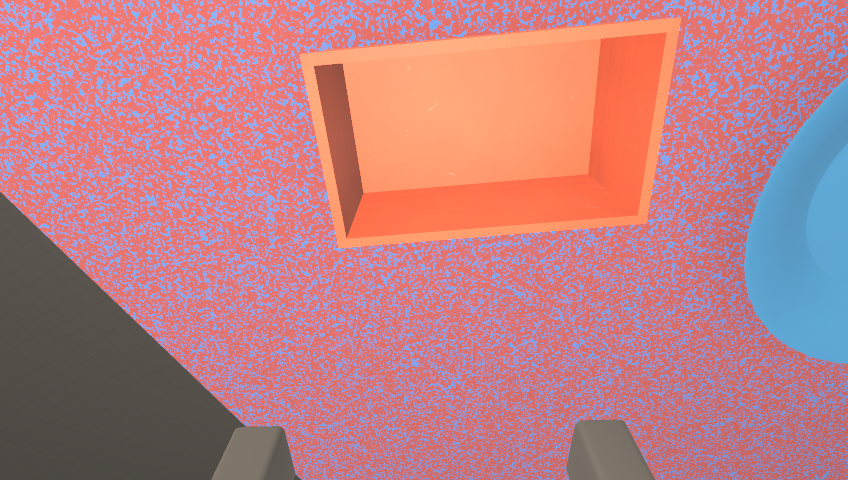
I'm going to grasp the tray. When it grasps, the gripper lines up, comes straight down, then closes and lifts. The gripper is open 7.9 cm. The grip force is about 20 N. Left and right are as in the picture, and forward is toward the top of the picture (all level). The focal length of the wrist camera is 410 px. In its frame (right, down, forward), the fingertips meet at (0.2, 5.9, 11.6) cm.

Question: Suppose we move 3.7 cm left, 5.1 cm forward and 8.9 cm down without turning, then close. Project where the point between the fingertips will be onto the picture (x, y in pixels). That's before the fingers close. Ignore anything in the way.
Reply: (339, 179)

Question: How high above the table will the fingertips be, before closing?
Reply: 4.0 cm

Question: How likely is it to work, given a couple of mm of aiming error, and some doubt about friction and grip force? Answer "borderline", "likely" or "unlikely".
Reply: likely

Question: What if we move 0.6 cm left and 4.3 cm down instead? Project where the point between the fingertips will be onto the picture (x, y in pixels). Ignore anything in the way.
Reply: (412, 346)

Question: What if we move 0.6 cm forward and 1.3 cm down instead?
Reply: (429, 398)

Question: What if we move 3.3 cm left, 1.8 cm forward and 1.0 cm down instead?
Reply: (314, 373)

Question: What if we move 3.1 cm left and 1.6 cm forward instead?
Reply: (312, 407)

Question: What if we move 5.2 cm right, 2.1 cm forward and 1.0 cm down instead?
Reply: (612, 367)

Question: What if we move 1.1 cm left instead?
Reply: (390, 448)
